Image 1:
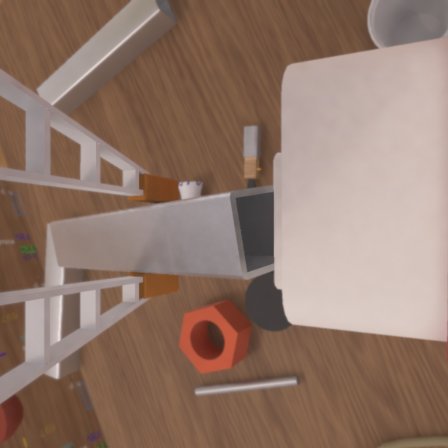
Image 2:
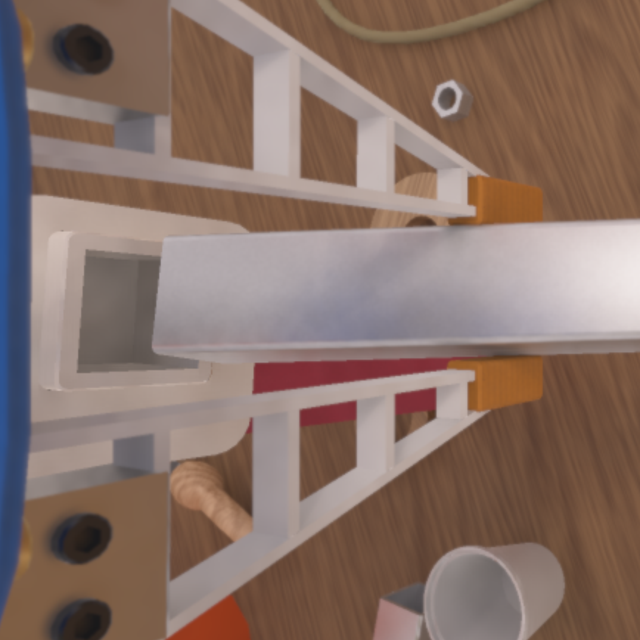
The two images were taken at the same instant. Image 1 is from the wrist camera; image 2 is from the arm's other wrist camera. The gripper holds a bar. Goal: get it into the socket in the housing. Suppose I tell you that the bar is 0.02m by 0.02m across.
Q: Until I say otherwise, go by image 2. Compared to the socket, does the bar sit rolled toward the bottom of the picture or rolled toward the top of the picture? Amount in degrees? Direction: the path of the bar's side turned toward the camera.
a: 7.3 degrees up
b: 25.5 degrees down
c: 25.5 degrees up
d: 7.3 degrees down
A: a
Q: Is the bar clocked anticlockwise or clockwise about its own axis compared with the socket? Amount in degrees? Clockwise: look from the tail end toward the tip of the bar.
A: 7.3 degrees clockwise
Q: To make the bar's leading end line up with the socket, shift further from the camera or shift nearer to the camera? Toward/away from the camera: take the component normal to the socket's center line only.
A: nearer
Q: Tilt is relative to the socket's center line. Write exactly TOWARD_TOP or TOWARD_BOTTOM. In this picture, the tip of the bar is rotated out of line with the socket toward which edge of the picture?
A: TOWARD_BOTTOM
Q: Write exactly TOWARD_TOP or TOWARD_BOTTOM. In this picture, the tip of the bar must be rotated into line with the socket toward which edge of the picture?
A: TOWARD_TOP
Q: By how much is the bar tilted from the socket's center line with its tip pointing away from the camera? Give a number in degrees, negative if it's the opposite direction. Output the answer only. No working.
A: -21.0
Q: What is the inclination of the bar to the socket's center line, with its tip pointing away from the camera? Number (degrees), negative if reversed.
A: -21.0
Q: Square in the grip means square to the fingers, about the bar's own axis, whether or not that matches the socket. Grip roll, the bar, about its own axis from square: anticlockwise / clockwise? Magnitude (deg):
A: 10.4 degrees clockwise
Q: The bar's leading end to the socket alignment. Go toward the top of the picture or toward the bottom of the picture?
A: down
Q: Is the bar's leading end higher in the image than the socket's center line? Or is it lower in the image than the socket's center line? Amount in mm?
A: 2.1 mm higher
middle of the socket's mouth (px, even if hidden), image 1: (295, 220)
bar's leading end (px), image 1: (267, 229)
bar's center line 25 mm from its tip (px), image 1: (203, 232)
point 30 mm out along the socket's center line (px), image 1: (181, 220)
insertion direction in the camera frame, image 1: [0.91, 0.01, -0.42]
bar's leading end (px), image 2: (198, 302)
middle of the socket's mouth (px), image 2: (145, 312)
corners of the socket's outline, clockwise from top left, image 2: (85, 249), (205, 260), (198, 368), (76, 373)
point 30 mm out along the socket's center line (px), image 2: (263, 317)
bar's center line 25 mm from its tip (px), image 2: (336, 298)
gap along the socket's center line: 8.4 mm
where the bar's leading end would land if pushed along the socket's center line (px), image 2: (167, 301)
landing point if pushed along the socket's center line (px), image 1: (301, 229)
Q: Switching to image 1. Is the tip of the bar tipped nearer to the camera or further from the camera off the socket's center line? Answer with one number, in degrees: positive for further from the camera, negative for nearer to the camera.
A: -21.1
